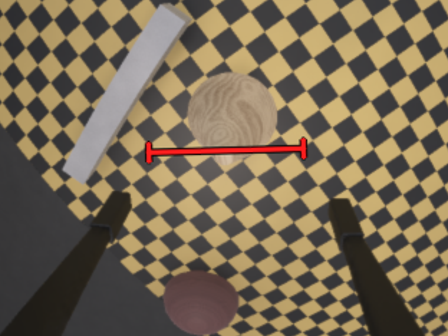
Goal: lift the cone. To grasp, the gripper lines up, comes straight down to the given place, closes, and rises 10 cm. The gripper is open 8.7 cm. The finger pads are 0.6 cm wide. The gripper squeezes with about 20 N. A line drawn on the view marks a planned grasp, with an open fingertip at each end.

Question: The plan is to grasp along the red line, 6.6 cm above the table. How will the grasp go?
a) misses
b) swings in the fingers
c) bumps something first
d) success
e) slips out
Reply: d
